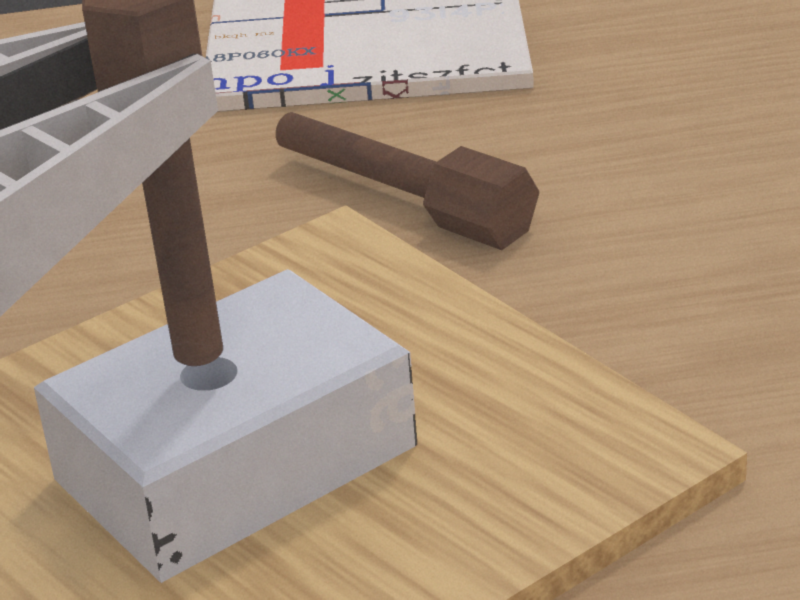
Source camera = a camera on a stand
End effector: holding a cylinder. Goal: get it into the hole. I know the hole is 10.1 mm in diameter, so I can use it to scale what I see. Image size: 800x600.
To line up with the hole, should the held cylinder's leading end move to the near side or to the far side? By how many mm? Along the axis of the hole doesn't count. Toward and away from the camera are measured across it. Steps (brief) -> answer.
Bottom at (198, 352), hole at (208, 373)
Gap along the axis ≈ 5.5 mm
Pushed straight in, it lands at (202, 378)
Its miss has a component of 4.1 px to the near side
Scale that way ≈ 3.28 px/mm
Offset = 4.1 / 3.28 = 1.2 mm
Answer: Far side, 1.2 mm

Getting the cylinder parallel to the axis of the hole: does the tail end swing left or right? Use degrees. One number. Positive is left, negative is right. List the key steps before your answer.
Bottom at (198, 352)
50 mm back along its center line: (154, 96)
If it were straight, that would be at (157, 93)
The difference has a component of 2.9 px left
At about 6.4 px/mm, that's 2.9 / 6.4 = 0.5 mm
Its tail end leans asin(0.5 / 50) = 1° that way, so its bottom points right
Answer: -1
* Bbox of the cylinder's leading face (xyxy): [176, 339, 221, 366]
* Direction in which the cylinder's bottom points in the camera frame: [0.07, 0.82, 0.56]
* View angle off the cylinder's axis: 55°
